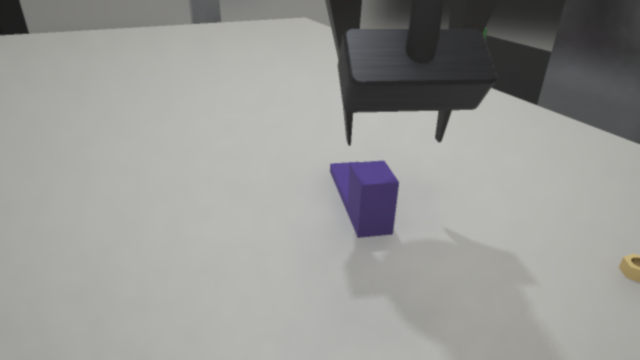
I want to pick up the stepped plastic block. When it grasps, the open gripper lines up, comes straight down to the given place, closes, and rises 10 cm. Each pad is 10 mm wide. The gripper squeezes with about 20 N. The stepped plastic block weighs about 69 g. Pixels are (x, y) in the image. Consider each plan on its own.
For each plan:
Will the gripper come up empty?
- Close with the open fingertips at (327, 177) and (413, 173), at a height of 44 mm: No.
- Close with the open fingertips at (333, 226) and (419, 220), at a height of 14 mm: No.
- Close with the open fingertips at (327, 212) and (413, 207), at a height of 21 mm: No.
